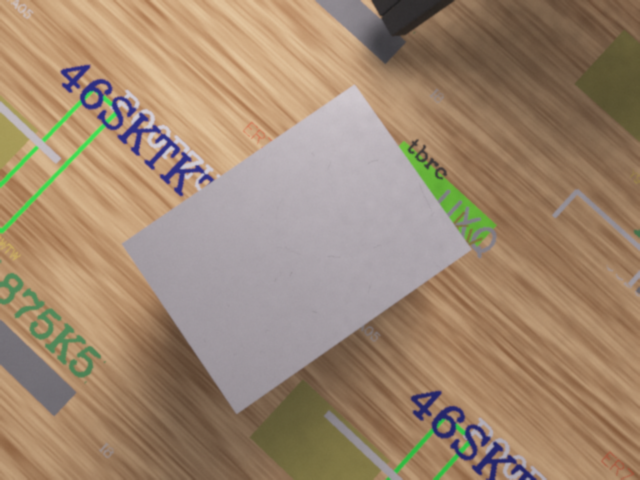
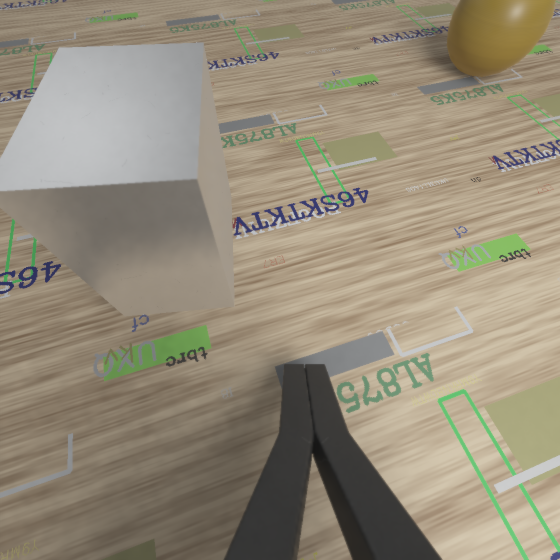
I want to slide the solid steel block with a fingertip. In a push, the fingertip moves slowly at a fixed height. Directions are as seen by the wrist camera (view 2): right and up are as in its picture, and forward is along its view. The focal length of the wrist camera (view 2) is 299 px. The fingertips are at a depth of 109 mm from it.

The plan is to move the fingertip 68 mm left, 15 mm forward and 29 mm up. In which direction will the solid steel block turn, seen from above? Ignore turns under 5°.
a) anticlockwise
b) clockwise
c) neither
b

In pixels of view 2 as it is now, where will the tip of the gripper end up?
(137, 295)

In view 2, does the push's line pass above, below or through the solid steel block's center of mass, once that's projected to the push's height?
Below it

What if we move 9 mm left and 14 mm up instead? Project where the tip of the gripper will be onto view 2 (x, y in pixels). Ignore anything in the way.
(279, 337)
